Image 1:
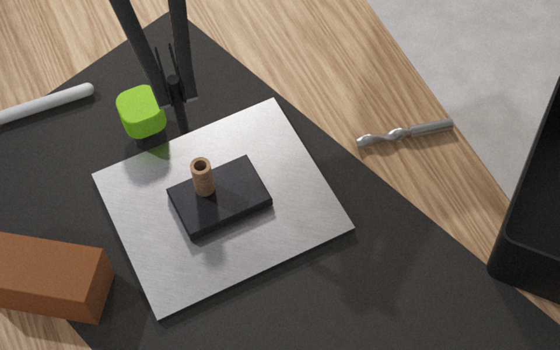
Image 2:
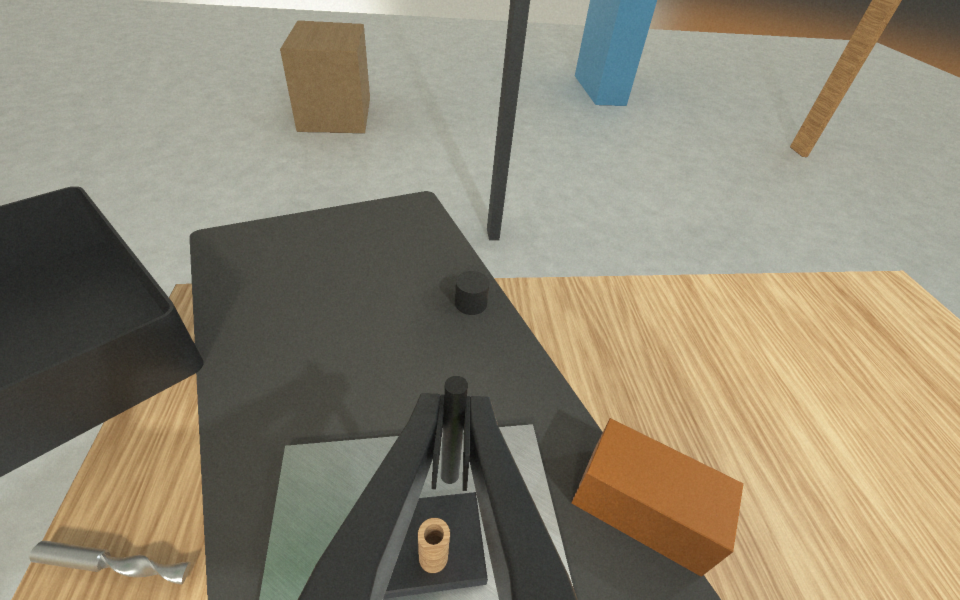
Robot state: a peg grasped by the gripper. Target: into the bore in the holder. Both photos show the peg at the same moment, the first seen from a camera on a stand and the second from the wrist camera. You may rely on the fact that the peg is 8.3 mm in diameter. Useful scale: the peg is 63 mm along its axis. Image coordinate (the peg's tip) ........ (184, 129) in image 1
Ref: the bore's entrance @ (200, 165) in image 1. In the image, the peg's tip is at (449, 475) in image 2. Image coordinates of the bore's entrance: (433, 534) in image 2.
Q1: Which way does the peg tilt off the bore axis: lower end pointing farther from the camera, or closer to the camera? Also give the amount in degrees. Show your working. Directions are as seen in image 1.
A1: Lower end at (184, 129)
50 mm back along its center line: (175, 90)
If it were straight, that would be at (174, 87)
The difference has a component of 3.0 px closer to the camera
At about 1.16 px/mm, that's 3.0 / 1.16 = 2.6 mm
Its top leans asin(2.6 / 50) = 3° that way, so its lower end points farther from the camera
So: Farther, 3°

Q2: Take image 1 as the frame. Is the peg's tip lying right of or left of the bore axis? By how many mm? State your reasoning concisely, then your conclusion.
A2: Lower end at (184, 129), bore at (200, 165)
Gap along the axis ≈ 58.7 mm
Pushed straight in, it lands at (193, 171)
Its miss has a component of 7.5 px left
Scale that way ≈ 1.26 px/mm
Offset = 7.5 / 1.26 = 6.0 mm
So: Left, 6.0 mm

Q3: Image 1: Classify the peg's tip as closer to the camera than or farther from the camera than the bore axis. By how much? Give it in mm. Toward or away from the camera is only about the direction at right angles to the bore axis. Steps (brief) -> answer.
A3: Image 1: lower end at (184, 129), bore at (200, 165)
Image 2: lower end at (449, 475), bore at (433, 534)
Let g be the gap along the axis, d the offset away from image 1's camera, and s the offset to the right in image 1
s ≈ -5.9 mm
In image 1 it looks 28.2 mm out along the axis: 0.55 g + 0.84 d + 0.01 s = 28.2
In image 2 it looks 23.2 mm out along the axis: 0.33 g - 0.93 d + 0.13 s = 23.2
Solving: g = 58.8 mm, d = -4.9 mm
So: Closer, 4.9 mm

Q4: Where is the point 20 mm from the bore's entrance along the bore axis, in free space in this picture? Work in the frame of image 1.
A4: (197, 151)

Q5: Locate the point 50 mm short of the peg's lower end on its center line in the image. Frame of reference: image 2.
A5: (454, 406)

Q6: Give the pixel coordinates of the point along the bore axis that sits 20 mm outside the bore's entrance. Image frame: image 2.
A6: (434, 518)

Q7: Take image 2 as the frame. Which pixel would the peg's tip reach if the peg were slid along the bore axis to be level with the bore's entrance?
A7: (446, 526)
